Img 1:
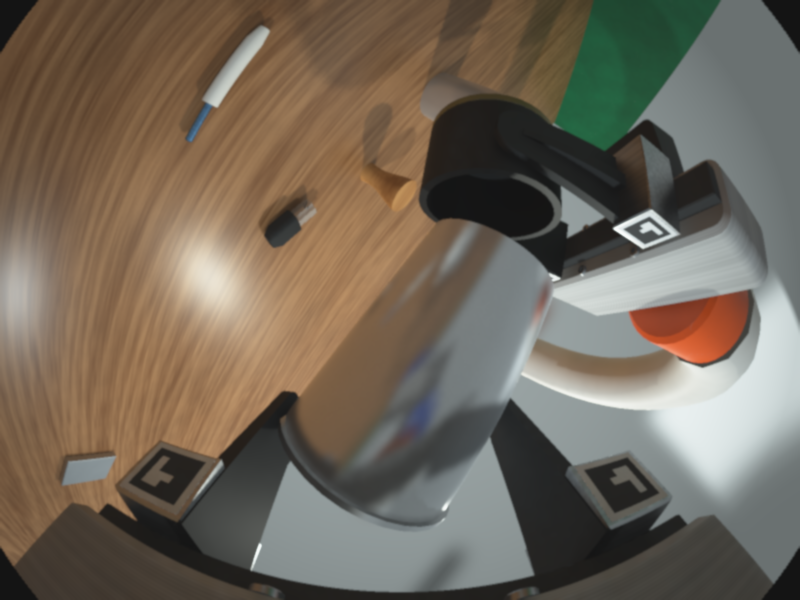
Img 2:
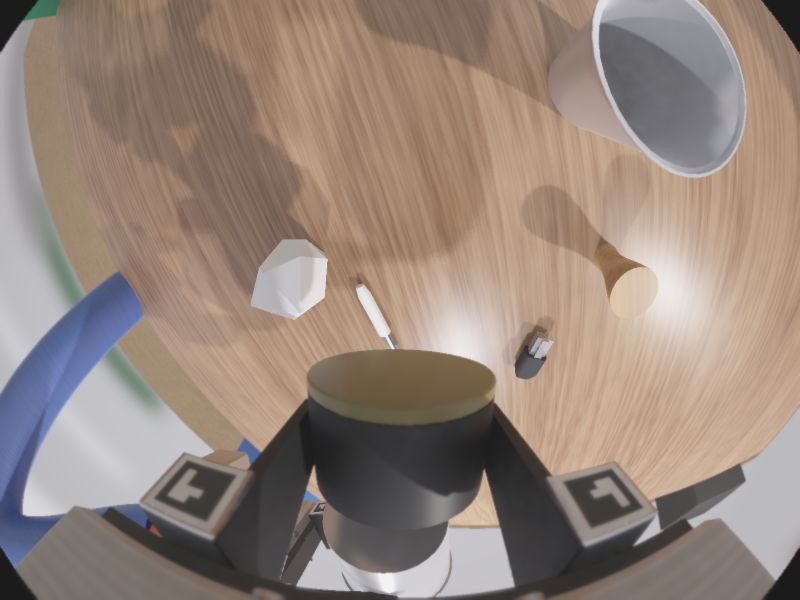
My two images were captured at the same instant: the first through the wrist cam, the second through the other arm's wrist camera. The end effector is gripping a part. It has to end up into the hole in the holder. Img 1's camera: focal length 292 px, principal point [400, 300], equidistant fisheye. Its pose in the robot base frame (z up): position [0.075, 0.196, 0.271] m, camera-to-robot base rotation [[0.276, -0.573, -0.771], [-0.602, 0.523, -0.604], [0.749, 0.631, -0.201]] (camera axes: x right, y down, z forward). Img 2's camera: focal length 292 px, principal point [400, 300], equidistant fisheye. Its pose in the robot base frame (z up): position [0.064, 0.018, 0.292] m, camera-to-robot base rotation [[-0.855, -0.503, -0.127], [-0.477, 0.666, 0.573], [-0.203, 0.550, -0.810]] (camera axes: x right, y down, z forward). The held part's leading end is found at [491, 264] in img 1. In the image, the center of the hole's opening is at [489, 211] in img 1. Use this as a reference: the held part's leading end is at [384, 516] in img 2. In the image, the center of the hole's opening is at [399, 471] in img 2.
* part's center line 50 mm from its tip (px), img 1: [408, 400]
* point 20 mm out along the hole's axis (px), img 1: [484, 263]
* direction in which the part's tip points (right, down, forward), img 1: [0.54, -0.84, 0.11]
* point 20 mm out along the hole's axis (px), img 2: [397, 513]
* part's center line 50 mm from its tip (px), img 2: [393, 552]
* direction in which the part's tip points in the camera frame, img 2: [-0.04, -0.91, -0.42]
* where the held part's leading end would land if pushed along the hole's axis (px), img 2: [384, 472]
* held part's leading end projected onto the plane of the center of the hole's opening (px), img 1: [496, 206]
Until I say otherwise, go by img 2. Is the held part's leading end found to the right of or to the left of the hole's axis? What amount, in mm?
left, 4.5 mm
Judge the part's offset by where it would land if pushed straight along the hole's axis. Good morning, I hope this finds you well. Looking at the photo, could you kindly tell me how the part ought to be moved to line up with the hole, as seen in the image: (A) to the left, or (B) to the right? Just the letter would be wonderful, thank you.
B
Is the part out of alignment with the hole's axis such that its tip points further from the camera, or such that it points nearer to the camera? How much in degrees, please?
nearer, 22 degrees
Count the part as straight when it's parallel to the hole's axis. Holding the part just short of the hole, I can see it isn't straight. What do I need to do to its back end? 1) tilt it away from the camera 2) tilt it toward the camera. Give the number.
2
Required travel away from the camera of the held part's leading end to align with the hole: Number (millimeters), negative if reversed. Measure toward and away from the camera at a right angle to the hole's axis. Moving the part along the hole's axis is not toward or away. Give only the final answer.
0.5
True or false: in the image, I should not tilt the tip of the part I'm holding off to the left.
True
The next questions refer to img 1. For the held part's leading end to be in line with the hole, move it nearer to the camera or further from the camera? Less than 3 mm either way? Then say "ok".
further
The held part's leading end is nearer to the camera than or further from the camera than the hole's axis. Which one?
nearer
